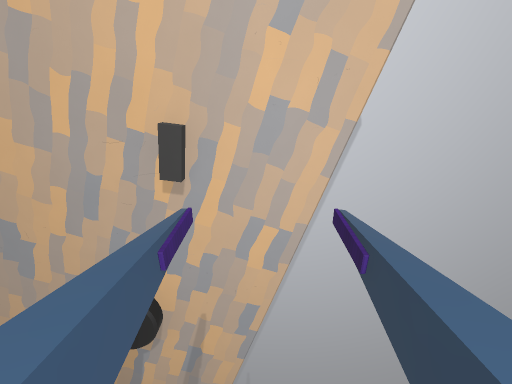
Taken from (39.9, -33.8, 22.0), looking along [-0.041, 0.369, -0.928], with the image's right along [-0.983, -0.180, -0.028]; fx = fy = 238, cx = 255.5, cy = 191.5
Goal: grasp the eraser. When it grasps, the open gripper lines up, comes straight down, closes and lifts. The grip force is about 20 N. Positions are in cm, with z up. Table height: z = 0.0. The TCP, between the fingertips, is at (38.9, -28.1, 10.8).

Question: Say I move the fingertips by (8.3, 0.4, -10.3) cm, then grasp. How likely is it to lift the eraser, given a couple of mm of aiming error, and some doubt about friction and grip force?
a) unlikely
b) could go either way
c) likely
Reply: c
